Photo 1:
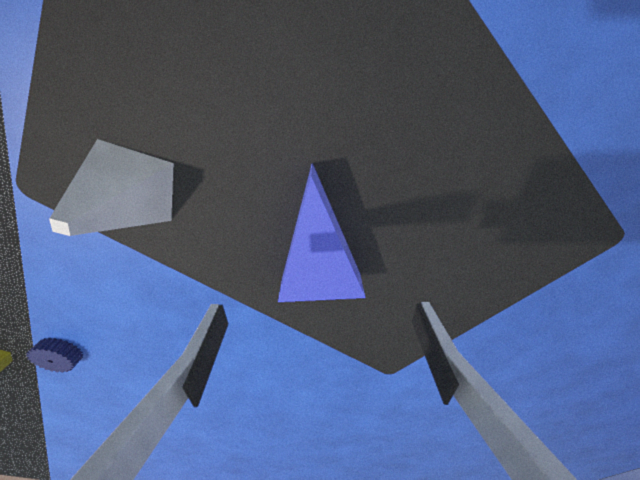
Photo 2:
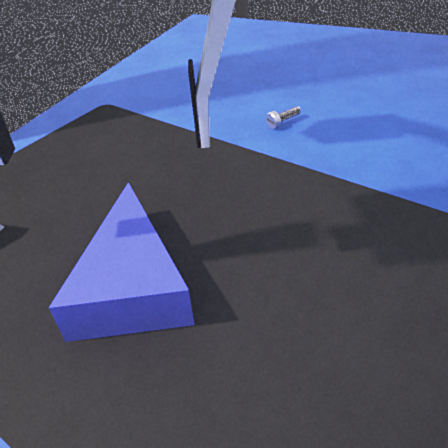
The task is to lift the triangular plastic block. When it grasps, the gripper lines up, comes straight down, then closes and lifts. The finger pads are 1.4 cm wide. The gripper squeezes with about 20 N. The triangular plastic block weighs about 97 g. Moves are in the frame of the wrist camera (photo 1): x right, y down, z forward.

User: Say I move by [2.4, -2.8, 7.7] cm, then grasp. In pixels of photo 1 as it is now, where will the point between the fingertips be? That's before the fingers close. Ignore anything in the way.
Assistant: [349, 251]

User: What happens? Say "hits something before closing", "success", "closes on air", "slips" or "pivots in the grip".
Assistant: hits something before closing

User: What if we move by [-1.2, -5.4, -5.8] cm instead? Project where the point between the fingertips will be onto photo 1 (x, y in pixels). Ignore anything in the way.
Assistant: [275, 179]

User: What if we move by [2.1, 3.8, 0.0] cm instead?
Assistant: [362, 387]

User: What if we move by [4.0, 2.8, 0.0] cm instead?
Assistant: [399, 367]

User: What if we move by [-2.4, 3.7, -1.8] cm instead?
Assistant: [264, 409]
